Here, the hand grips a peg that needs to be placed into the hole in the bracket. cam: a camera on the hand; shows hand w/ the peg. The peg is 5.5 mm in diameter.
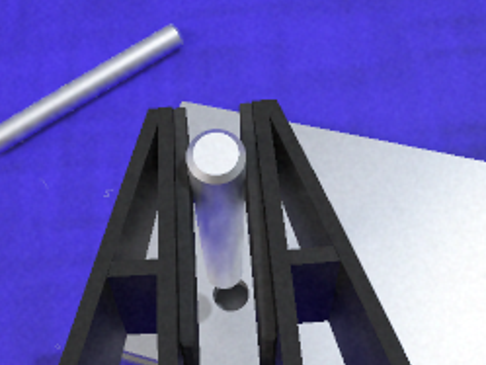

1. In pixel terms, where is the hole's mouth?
[231, 294]
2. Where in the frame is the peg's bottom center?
[224, 271]
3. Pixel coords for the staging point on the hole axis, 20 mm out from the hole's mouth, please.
[219, 253]
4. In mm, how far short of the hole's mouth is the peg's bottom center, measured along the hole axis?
11.8 mm
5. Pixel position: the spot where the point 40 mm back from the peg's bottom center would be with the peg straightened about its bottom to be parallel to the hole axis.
[187, 147]
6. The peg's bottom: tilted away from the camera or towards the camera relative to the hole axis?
Away
